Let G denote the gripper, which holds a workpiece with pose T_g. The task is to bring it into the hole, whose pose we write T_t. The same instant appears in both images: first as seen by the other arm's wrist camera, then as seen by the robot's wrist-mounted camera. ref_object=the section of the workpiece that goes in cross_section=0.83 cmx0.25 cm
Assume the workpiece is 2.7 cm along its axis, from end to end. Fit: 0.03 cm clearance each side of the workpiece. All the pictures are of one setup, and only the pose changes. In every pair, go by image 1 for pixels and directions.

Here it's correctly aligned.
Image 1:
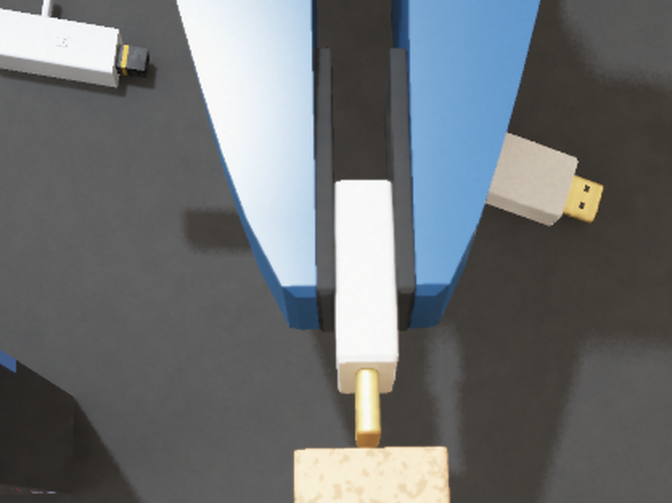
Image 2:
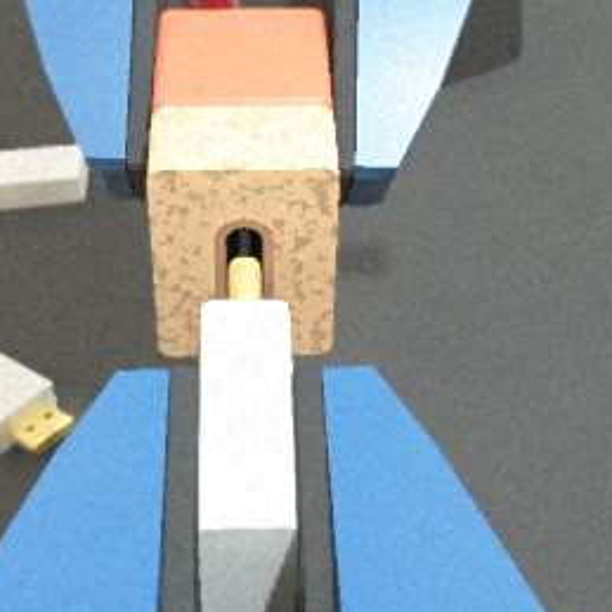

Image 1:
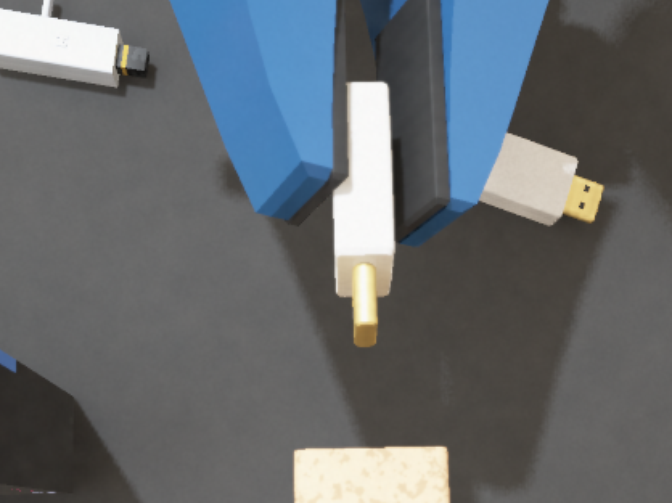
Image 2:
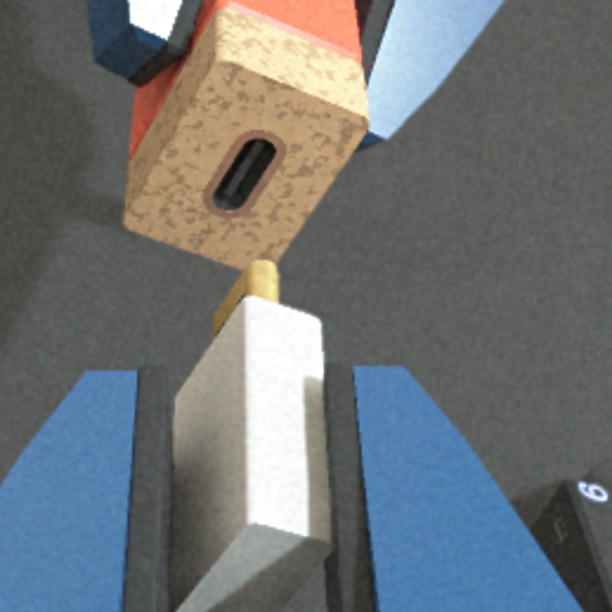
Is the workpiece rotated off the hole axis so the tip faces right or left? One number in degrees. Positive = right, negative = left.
0
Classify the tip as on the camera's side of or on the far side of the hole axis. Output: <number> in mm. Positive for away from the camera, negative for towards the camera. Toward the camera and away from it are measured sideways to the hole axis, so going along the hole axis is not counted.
0.1
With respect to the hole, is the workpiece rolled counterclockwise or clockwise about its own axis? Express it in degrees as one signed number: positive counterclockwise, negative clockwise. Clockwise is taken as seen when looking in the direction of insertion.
0
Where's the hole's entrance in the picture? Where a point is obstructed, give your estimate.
(368, 468)
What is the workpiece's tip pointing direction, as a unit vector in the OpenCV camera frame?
[0.03, 0.98, -0.22]
